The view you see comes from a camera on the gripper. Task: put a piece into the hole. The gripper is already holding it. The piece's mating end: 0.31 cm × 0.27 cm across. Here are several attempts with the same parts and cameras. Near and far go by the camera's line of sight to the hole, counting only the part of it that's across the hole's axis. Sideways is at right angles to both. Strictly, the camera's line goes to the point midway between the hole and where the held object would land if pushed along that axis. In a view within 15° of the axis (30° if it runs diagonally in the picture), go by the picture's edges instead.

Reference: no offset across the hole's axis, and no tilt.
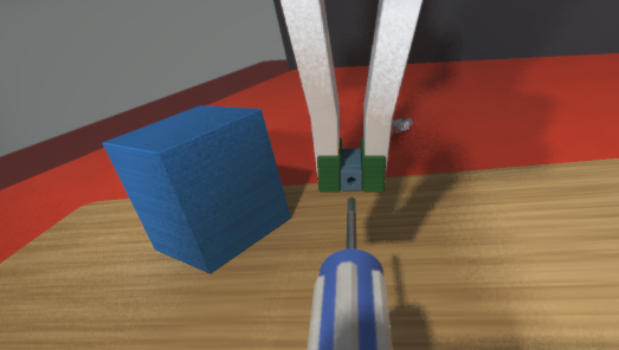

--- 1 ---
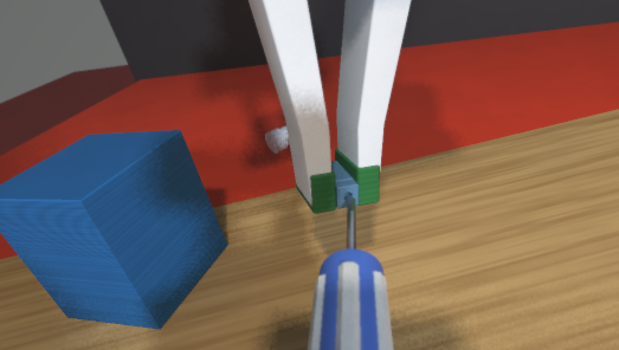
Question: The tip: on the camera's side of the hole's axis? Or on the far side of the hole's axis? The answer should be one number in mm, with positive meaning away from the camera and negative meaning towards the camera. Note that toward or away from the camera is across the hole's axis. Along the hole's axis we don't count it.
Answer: -0.1
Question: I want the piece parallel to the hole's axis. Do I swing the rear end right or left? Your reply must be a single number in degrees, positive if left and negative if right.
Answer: -17
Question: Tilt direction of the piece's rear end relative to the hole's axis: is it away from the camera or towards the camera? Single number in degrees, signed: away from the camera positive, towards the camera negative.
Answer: -12
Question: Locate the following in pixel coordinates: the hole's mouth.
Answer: (348, 197)
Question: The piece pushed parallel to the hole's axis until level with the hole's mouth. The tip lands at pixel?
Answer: (348, 196)

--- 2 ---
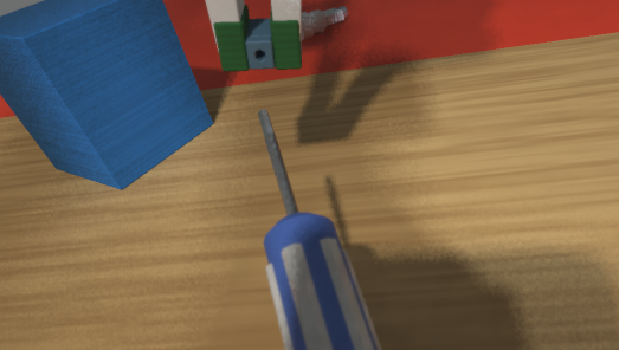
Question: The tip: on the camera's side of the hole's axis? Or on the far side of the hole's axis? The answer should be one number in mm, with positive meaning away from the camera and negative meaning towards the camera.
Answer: 6.3
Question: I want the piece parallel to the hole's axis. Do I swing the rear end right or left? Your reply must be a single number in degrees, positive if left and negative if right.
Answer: 14
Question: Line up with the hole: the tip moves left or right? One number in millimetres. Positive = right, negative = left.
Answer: -1.8
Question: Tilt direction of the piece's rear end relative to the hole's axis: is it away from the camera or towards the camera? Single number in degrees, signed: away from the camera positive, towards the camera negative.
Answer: 14
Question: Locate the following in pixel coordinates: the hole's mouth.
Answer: (260, 55)
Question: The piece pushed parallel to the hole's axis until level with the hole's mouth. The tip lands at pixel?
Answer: (264, 76)

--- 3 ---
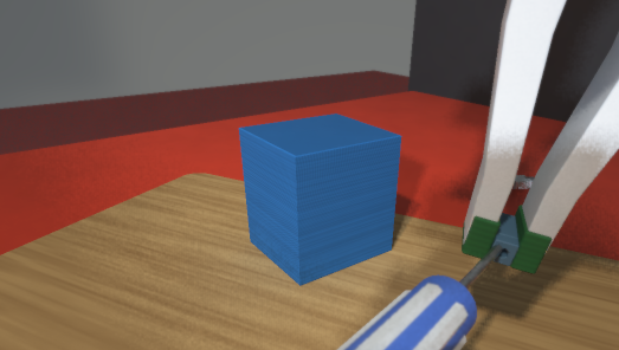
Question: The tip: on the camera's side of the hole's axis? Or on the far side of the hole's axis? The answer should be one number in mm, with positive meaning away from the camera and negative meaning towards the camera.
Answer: -2.5
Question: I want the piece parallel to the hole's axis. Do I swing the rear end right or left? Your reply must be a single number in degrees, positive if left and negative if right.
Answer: -19
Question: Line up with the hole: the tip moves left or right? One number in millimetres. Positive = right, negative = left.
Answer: 1.4
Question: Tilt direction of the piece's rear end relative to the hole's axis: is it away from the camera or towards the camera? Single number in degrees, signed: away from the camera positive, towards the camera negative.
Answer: -9
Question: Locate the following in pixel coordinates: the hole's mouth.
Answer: (503, 253)
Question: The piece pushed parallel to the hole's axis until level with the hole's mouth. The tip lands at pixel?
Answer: (498, 247)

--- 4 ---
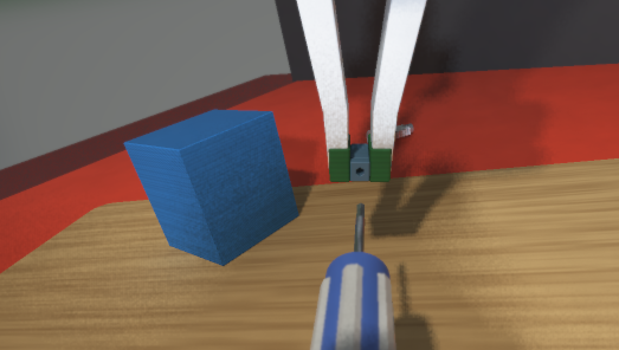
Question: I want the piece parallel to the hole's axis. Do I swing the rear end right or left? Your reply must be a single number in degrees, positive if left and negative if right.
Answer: -2
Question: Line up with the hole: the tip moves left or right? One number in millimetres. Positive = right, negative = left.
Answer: 0.2
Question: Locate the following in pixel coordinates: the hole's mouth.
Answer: (360, 172)
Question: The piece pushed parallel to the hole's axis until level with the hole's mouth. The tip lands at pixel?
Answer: (359, 172)

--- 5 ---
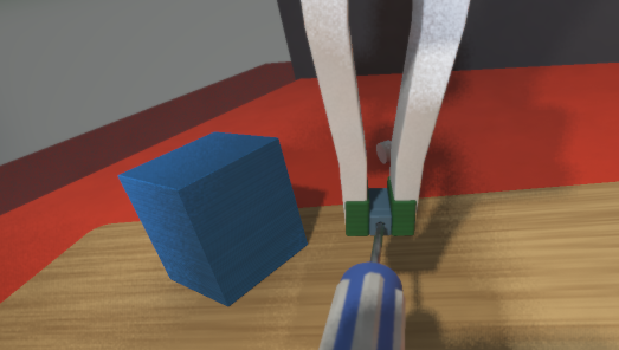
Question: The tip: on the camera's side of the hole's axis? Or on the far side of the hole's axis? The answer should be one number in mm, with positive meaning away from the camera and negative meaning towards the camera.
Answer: -1.5
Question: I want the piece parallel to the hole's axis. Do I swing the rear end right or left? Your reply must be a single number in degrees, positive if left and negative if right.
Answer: -6
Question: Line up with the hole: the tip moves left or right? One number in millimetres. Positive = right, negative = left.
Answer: 0.1
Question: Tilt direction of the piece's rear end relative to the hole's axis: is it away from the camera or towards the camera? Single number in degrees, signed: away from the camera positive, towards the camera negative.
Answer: -8
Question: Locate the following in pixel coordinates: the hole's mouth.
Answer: (380, 226)
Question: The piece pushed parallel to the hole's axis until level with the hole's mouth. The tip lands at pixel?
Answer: (380, 222)

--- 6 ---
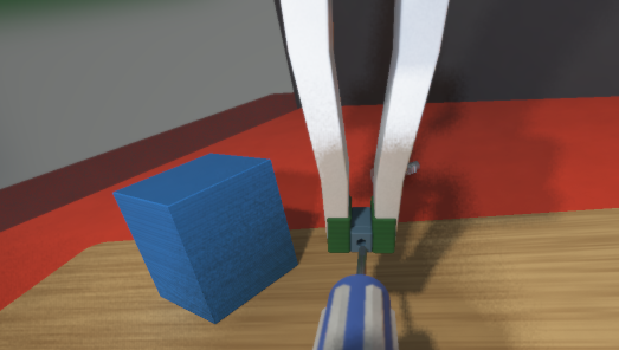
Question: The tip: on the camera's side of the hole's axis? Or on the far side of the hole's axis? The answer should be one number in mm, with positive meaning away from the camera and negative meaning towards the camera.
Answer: 0.9
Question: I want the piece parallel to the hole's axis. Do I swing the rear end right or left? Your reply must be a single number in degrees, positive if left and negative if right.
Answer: -2
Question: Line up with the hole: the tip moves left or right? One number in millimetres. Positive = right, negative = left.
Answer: -0.5
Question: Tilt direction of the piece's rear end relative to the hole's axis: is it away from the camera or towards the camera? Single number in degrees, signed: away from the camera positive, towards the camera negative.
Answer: -10
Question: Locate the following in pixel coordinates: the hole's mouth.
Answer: (361, 243)
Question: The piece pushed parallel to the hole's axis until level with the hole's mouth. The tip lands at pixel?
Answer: (362, 245)

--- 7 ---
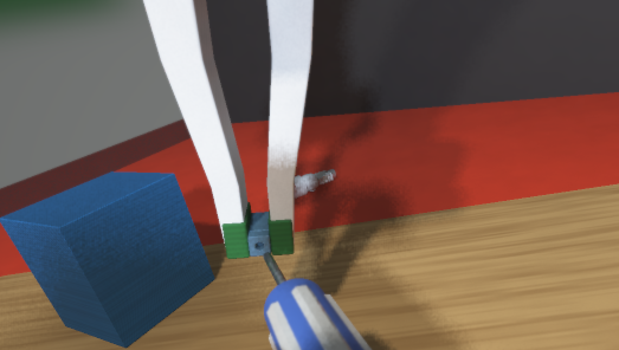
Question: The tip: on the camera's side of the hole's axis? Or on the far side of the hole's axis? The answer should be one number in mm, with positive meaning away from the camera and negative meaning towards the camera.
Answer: -1.7
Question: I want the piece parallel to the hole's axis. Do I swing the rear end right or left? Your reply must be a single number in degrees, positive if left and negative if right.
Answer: 11
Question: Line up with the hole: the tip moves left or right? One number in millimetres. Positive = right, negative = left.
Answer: -3.0
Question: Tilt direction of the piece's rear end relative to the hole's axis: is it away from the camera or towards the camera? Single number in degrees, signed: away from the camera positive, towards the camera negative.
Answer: -10
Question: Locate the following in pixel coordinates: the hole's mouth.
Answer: (259, 246)
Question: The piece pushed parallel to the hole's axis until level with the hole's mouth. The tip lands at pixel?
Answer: (267, 243)
